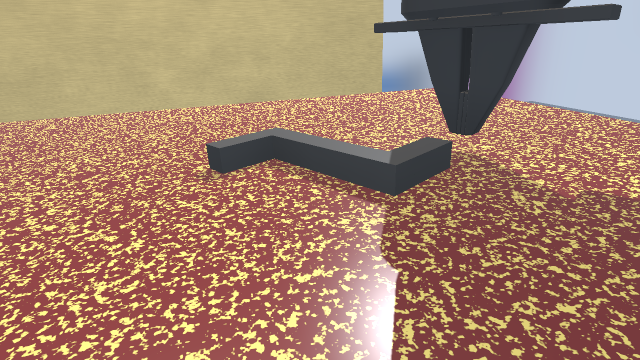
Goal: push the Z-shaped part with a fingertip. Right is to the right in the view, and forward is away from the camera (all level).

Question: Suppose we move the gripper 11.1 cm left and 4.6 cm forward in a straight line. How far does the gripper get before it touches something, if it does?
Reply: All the way
